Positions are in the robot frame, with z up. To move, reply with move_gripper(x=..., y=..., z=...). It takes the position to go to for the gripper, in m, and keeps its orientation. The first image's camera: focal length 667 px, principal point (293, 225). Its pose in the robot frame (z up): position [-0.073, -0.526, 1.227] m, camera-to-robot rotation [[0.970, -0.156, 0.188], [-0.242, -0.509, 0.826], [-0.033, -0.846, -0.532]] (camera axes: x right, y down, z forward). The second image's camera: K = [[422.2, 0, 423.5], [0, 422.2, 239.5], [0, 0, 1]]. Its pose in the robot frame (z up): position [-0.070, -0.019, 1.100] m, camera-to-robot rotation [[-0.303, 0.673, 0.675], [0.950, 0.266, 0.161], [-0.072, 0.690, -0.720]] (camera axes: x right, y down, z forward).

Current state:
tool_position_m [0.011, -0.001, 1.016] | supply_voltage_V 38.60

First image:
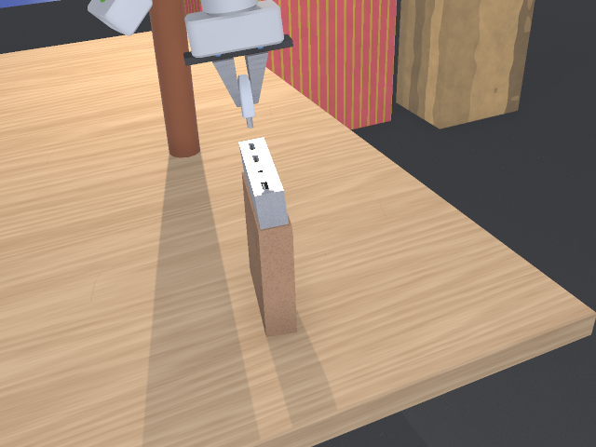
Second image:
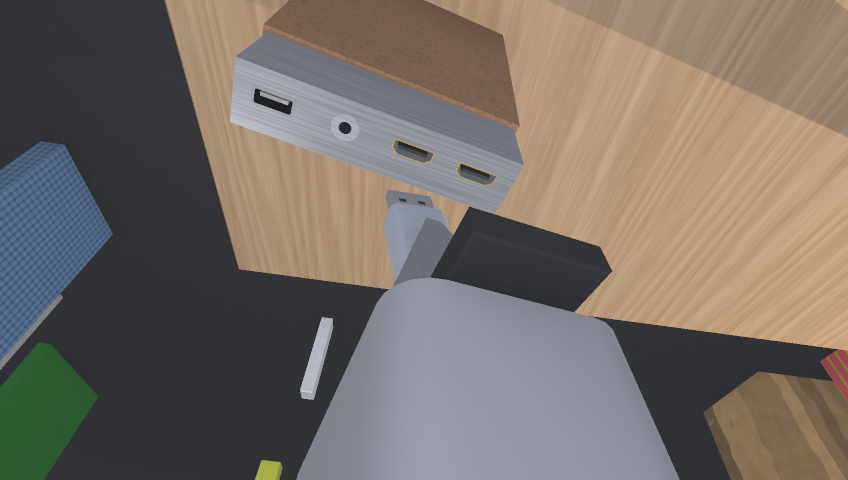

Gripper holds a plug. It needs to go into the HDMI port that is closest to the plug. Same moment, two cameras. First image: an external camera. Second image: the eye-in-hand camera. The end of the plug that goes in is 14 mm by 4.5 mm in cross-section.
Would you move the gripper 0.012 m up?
move_gripper(x=0.011, y=-0.001, z=1.028)
